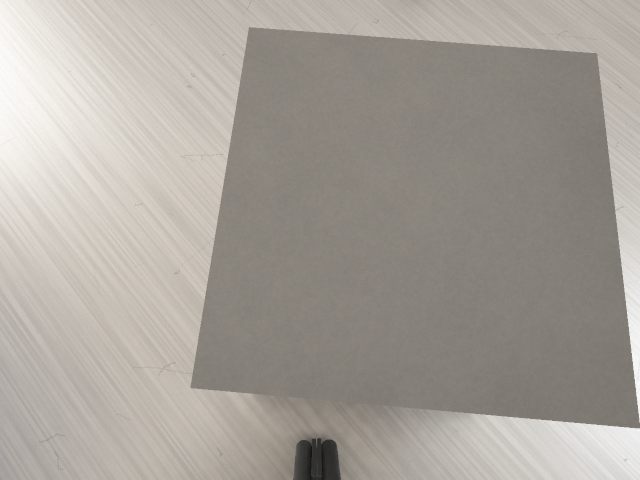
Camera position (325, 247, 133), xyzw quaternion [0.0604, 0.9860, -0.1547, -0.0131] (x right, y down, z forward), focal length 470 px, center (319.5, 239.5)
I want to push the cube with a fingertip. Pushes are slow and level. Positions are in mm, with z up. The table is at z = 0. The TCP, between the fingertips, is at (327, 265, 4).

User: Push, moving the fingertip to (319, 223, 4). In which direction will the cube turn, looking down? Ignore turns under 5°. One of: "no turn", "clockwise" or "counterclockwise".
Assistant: clockwise

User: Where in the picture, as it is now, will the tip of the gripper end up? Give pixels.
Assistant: (327, 298)

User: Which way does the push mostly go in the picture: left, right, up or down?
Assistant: up

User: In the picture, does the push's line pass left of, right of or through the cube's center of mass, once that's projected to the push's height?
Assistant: Left of it
